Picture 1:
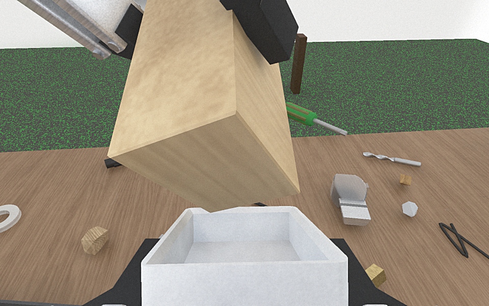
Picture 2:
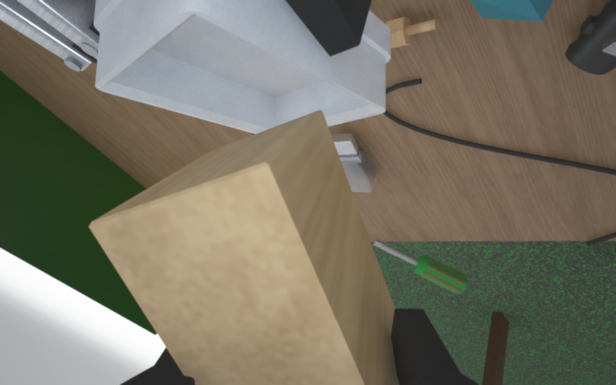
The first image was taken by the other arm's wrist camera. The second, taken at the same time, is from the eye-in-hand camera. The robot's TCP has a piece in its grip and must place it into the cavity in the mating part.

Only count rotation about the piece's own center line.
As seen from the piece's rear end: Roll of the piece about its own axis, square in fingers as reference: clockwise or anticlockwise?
Anticlockwise
